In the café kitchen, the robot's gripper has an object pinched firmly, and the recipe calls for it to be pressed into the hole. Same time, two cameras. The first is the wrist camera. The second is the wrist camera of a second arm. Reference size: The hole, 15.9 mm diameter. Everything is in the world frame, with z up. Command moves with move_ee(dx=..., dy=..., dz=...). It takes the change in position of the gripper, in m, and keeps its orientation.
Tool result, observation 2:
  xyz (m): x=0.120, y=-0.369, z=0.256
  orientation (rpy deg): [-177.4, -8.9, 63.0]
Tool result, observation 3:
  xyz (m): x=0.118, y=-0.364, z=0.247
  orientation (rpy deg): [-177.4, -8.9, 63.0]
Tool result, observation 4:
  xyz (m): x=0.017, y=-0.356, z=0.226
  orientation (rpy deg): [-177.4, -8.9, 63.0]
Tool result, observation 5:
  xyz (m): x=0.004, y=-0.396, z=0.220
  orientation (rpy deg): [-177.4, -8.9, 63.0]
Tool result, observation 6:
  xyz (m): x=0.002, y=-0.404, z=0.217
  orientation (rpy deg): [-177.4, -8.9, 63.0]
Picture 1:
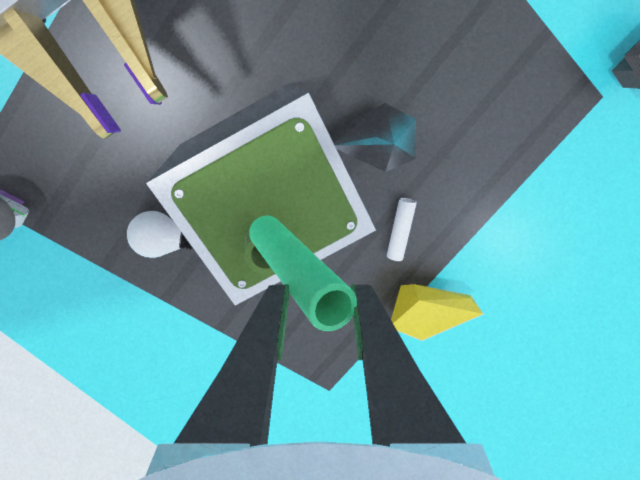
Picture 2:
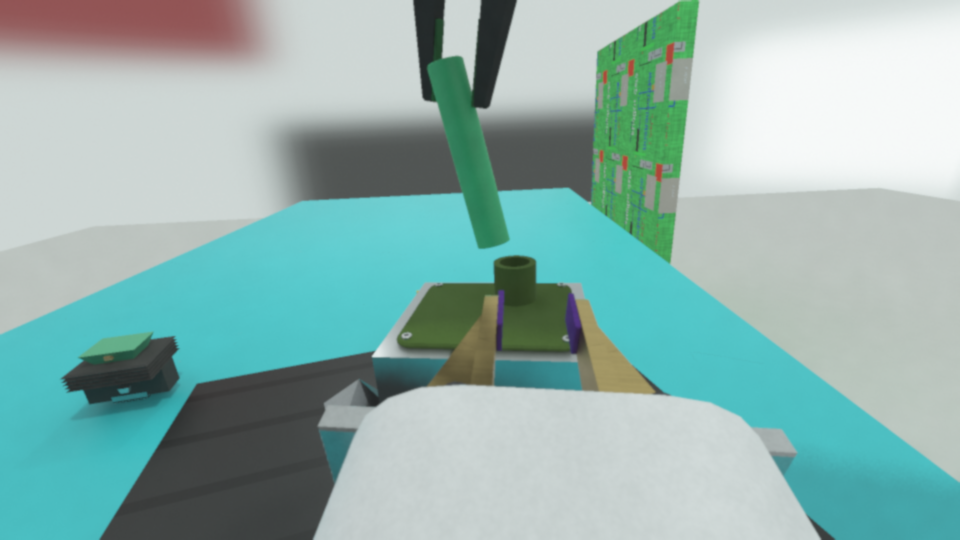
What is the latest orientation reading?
[-177.4, -8.9, 63.0]
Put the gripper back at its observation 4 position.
move_ee(dx=0.015, dy=0.048, dz=0.009)
